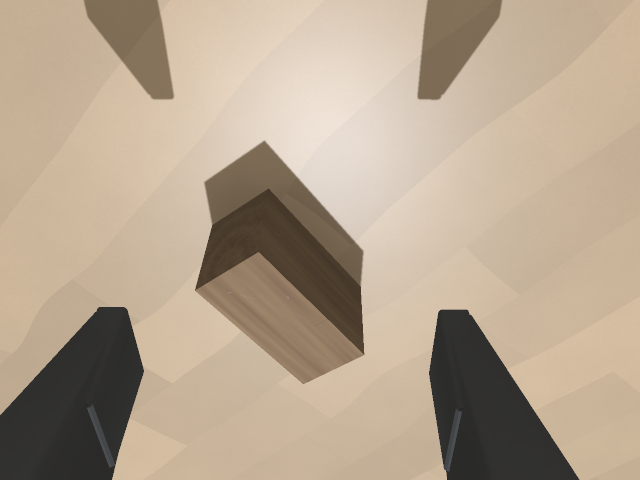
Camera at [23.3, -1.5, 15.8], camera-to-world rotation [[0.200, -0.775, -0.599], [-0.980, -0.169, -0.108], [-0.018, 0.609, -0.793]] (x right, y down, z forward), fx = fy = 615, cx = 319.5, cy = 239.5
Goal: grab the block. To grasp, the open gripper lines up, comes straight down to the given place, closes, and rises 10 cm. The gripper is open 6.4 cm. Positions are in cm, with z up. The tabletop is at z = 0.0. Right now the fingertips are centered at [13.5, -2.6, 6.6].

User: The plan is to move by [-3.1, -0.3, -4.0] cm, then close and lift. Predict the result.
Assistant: It's held firmly, and lifts cleanly.

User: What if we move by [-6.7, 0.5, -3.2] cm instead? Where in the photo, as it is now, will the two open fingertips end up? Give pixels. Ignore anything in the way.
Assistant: [140, 405] and [339, 407]

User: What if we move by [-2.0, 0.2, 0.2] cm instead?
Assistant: [122, 404] and [397, 407]
